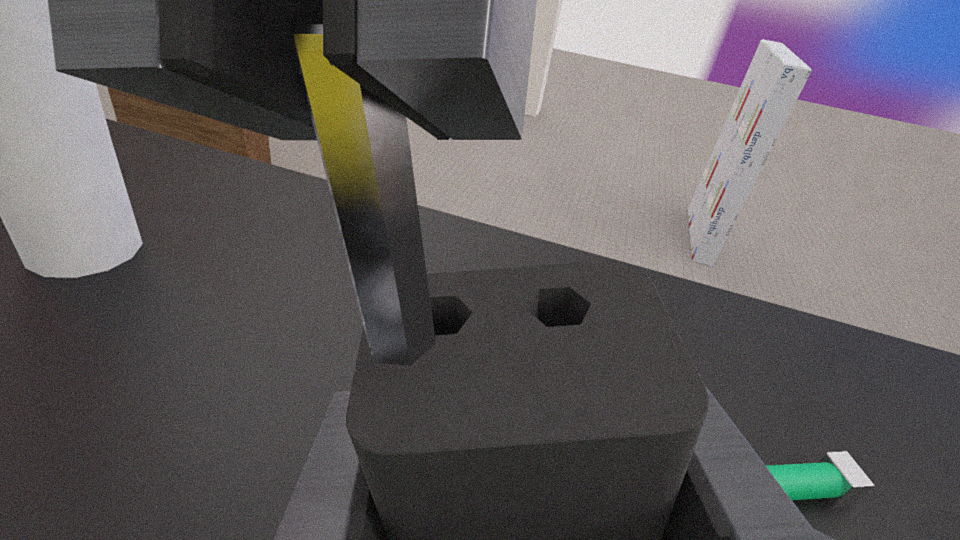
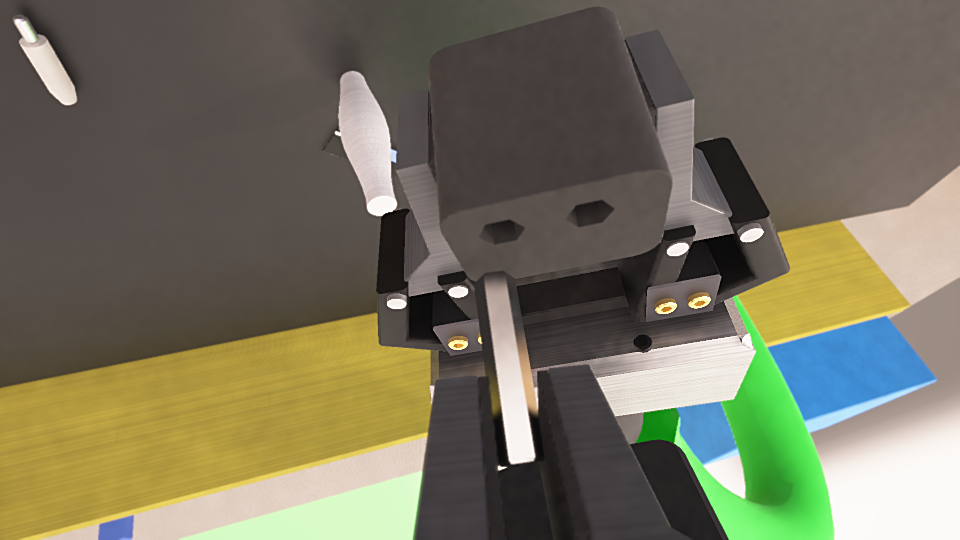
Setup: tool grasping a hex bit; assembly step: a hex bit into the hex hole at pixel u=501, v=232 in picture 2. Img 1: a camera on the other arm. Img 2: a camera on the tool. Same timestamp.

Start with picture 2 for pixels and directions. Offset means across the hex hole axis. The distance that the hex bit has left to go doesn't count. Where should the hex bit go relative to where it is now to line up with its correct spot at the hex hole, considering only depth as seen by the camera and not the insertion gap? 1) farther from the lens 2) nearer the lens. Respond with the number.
2
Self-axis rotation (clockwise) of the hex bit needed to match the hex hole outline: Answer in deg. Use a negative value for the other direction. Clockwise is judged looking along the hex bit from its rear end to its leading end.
-11
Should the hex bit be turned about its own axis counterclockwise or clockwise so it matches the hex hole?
counterclockwise
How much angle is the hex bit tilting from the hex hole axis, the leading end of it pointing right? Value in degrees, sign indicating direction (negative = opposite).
-1
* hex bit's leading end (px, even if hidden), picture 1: (401, 343)
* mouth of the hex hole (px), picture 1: (440, 315)
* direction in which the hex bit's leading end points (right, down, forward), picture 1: [0.04, 0.79, 0.61]
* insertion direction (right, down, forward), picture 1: [0.06, 0.79, 0.61]
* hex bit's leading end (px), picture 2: (494, 278)
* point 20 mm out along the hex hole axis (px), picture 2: (518, 351)
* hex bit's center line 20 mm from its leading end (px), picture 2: (511, 393)
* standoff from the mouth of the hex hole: 3.9 mm
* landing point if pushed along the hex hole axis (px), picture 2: (491, 259)
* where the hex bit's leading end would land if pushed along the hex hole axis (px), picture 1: (407, 369)
